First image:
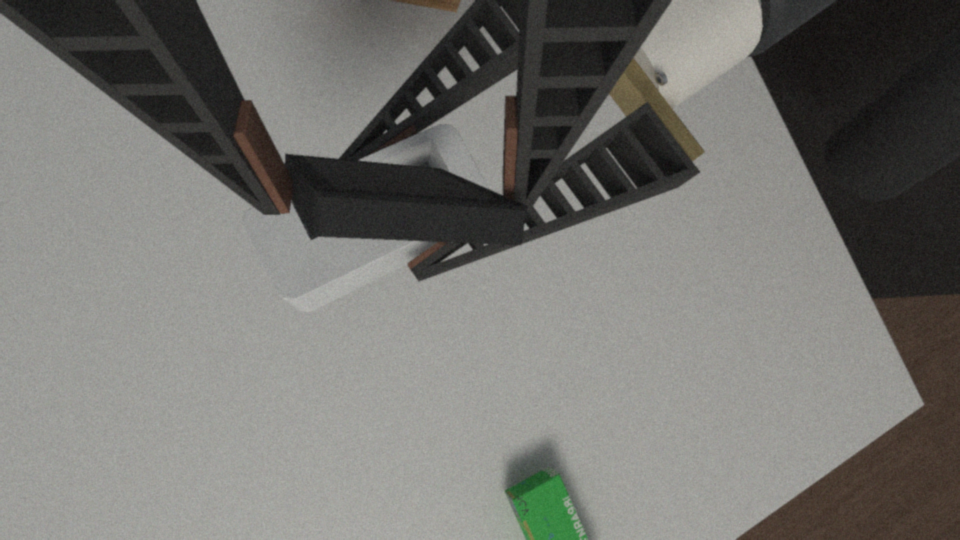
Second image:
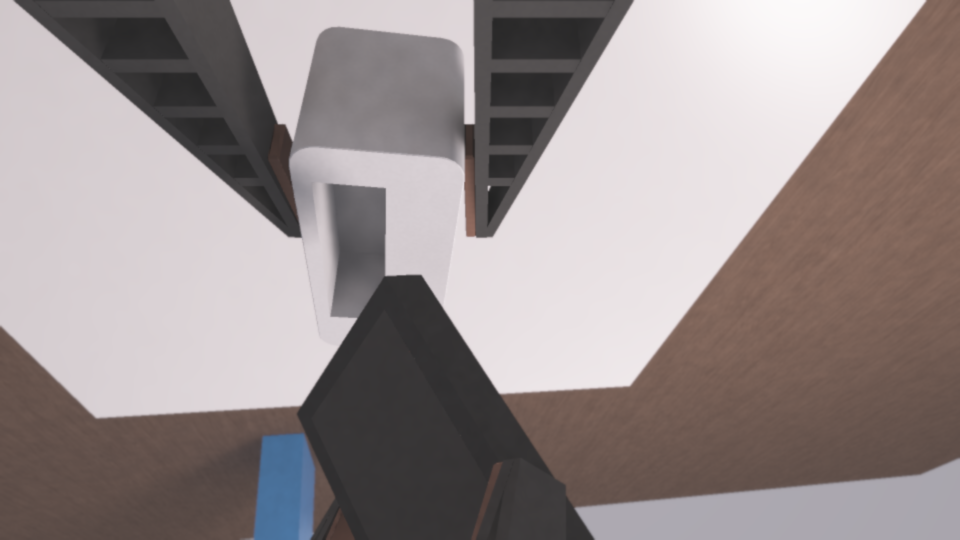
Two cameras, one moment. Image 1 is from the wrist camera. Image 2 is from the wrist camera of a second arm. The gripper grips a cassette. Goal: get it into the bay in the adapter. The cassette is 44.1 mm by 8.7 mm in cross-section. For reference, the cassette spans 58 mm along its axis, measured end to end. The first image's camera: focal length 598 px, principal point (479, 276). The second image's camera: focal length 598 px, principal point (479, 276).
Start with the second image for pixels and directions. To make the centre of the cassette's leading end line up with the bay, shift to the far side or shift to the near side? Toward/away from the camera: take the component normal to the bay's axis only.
Near side
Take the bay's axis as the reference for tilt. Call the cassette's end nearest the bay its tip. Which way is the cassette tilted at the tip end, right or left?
Left
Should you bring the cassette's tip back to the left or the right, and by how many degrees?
The right, 30°
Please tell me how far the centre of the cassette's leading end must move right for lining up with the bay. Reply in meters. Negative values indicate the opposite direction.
-0.0019
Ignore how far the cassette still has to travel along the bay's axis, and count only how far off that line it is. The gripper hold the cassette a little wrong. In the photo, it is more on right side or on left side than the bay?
Right side
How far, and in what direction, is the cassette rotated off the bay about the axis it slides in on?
29 degrees clockwise
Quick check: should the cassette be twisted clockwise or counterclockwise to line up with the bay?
counterclockwise
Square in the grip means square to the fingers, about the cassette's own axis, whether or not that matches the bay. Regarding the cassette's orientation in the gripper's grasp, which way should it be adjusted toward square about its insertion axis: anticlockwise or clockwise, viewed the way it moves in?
Anticlockwise
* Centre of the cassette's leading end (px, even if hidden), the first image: (365, 176)
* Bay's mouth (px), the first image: (373, 188)
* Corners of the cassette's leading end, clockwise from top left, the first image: (288, 156), (437, 170), (434, 193), (286, 182)
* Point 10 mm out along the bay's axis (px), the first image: (372, 177)
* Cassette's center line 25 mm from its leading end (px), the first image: (387, 191)
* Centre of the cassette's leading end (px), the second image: (352, 345)
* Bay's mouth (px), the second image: (354, 261)
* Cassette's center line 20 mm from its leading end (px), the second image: (397, 427)
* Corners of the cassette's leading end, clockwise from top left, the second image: (384, 275), (413, 274), (327, 401), (300, 407)
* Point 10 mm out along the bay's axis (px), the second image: (349, 300)
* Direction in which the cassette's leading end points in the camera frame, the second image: [-0.52, -0.73, 0.44]
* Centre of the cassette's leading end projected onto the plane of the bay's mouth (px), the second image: (361, 269)
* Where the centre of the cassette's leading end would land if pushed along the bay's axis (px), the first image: (367, 196)
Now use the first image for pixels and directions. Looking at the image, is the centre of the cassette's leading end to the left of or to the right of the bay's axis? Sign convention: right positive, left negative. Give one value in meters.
-0.0020
